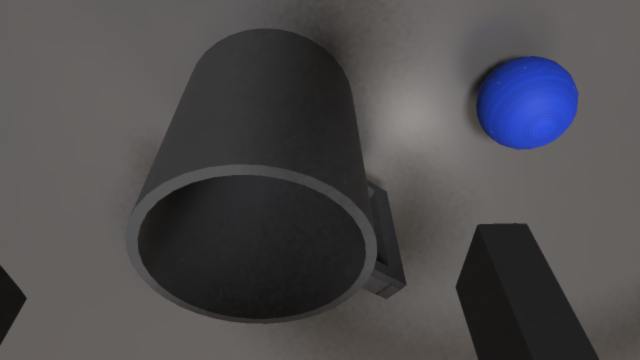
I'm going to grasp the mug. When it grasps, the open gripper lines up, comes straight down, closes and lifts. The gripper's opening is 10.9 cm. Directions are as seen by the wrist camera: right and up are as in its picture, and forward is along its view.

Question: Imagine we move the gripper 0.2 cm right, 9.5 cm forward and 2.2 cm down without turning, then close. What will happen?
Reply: A finger catches its edge, and pushes it aside.
